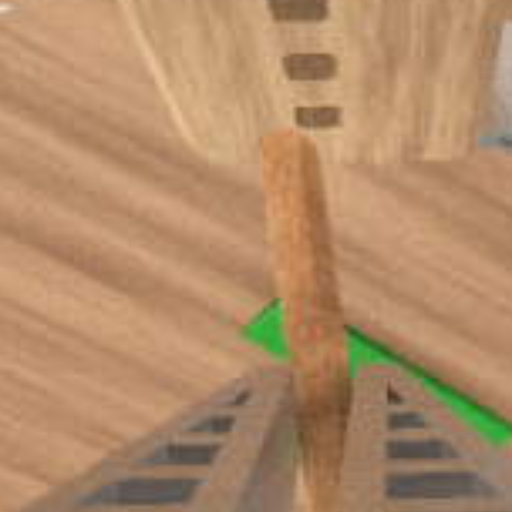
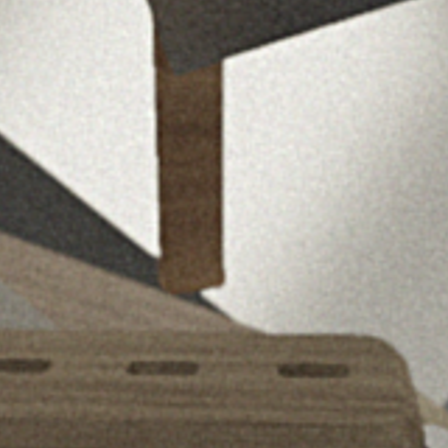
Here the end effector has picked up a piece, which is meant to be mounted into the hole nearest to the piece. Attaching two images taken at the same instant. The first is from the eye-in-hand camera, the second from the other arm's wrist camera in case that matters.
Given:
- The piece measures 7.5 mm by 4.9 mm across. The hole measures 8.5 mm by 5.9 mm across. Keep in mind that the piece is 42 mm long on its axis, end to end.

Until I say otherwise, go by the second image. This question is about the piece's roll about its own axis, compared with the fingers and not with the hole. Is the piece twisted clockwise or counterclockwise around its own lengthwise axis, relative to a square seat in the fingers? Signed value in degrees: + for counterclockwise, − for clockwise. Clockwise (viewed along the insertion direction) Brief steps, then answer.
Across its leading end, its midline runs from (165, 288) to (218, 283)
Square in the fingers, that would run from (165, 285) to (219, 286)
So it's rolled about 16° counterclockwise
Answer: 16

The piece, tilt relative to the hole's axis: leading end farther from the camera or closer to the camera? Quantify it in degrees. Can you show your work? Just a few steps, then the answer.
If it were straight, the piece would be seen about 76° from end-on
It's seen about 69° from end-on
Its tail end leans 76 - 69 = 7° closer to the camera, so its leading end points farther from the camera
Answer: 7° farther

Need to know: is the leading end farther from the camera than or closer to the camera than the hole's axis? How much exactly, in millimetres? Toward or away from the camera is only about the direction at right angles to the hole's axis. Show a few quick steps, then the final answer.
The second image: leading end at (192, 286), hole at (163, 368)
The first image: leading end at (287, 140), hole at (310, 67)
Let g be the gap along the axis, d the offset away from the second image's camera, and s the offset to the right in the second image
s ≈ 3.6 mm
In the second image it looks 9.6 mm out along the axis: 0.96 g + 0.29 d = 9.6
In the first image it looks -2.6 mm across the axis (right is positive): -0.99 d - 0.15 s = -2.6
Solving: g = 9.4 mm, d = 2.1 mm
Answer: 2.1 mm farther

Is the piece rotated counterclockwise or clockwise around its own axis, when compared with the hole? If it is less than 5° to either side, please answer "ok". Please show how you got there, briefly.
Across its leading end, its midline runs from (165, 288) to (218, 283)
Matched to the hole, that would run from (165, 285) to (219, 286)
So it's rolled about 16° counterclockwise
Answer: counterclockwise

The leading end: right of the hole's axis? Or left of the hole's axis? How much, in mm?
3.6 mm right

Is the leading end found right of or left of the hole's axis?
right
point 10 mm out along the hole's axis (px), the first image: (311, 154)
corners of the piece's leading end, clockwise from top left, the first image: (260, 136), (293, 129), (313, 144), (281, 151)
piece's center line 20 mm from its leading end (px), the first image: (313, 319)
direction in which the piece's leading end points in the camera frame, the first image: [-0.15, -0.98, 0.11]
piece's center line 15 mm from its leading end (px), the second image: (189, 159)
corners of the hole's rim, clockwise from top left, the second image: (130, 360), (200, 361), (196, 376), (124, 374)
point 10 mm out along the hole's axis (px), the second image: (161, 285)
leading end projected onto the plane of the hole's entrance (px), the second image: (192, 362)
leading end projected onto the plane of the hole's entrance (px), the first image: (286, 57)

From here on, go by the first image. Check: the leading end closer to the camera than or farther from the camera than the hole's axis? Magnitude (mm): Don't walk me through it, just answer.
3.2 mm closer

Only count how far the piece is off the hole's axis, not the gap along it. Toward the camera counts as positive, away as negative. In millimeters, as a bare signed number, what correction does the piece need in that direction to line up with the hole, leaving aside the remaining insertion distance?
-3.2
